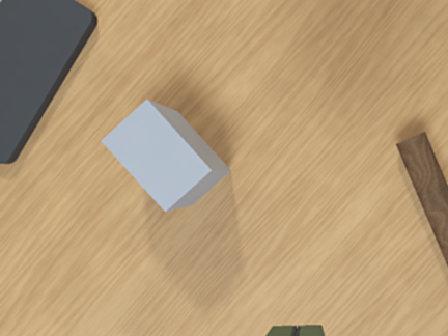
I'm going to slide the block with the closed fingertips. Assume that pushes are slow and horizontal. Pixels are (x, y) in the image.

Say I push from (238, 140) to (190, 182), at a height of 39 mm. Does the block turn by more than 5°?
Yes
